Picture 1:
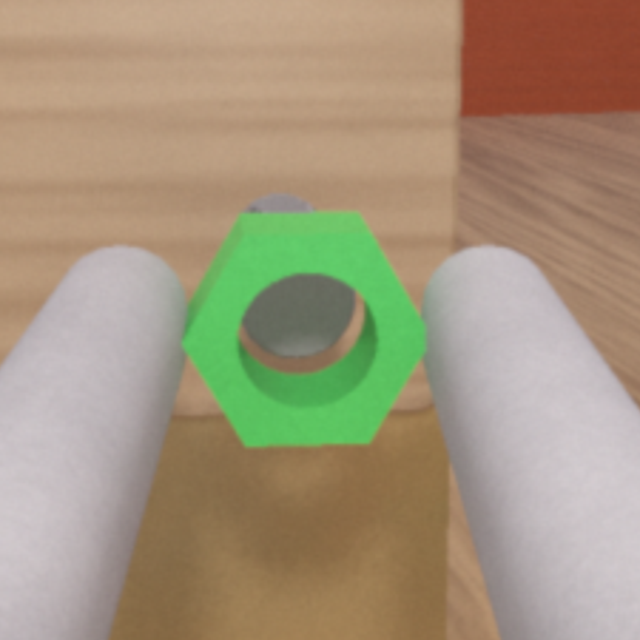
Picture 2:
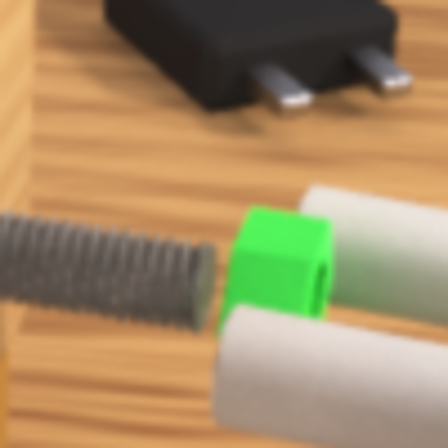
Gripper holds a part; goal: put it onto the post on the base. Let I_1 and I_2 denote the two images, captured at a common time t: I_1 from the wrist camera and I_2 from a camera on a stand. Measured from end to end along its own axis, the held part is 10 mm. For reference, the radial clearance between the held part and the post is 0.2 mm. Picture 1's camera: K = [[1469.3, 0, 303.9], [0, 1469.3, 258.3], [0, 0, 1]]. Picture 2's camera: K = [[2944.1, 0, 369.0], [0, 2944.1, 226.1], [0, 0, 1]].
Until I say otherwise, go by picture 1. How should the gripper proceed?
It's lined up and straight, so guide it straight on.
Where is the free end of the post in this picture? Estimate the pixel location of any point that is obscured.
[297, 302]
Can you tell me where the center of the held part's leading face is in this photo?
[299, 311]
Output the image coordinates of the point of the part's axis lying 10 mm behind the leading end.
[307, 340]
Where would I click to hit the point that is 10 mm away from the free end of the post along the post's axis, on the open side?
[304, 328]
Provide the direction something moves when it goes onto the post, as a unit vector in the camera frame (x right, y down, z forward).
[-0.07, -0.21, 0.97]
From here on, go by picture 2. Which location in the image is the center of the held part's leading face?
[235, 294]
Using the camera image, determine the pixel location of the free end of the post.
[207, 289]
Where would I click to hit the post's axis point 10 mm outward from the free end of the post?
[286, 301]
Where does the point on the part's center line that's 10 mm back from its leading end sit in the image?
[314, 307]
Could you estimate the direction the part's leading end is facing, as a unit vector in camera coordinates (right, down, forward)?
[-0.98, -0.16, 0.12]
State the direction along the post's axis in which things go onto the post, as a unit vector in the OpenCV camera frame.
[-0.98, -0.15, 0.12]
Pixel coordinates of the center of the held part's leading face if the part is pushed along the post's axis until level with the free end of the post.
[207, 289]
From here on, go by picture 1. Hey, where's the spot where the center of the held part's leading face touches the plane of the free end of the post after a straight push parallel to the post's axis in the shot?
[296, 302]
